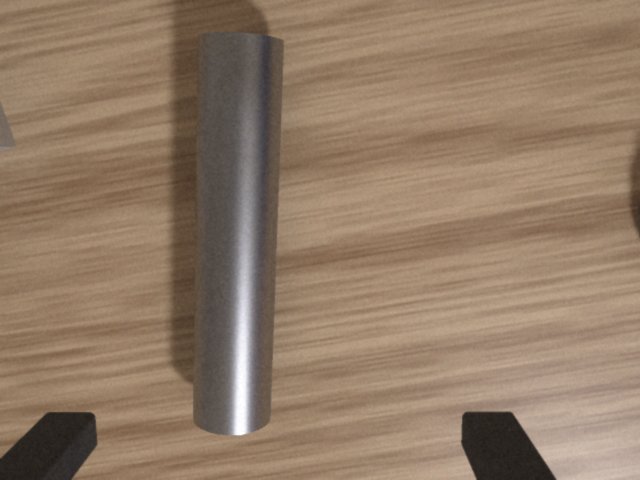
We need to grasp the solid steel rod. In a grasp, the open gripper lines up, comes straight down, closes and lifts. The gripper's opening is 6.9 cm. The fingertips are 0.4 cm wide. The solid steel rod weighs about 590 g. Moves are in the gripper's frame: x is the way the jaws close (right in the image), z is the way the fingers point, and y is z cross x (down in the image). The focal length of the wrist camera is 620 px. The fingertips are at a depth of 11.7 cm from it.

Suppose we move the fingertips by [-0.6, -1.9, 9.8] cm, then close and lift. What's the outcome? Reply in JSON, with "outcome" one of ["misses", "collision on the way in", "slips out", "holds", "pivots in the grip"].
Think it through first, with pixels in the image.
Open fingertips: [181, 244] and [383, 243]
Their height above the table: 1.2 cm
Way in: clear.
The fingers overlap it by 1.5 cm from their tips.
Width at the pads: 2.7 cm
Once gripped, the pads press on it head-on.
Weight: about 590 g
Center of mass: [236, 237], 0.3 cm horizontally from the middle of where it's gripped
The pads can hold that.
Answer: {"outcome": "holds"}
